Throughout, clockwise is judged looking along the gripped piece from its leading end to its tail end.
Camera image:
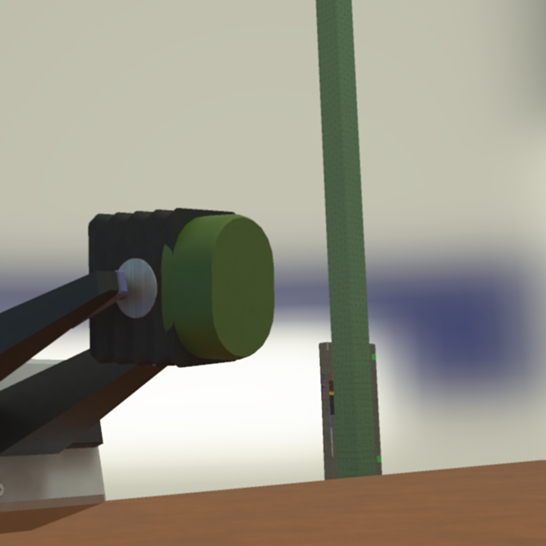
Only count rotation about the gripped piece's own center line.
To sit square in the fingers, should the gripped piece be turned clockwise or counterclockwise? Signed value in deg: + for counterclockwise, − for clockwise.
-5
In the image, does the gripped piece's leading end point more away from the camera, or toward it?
toward
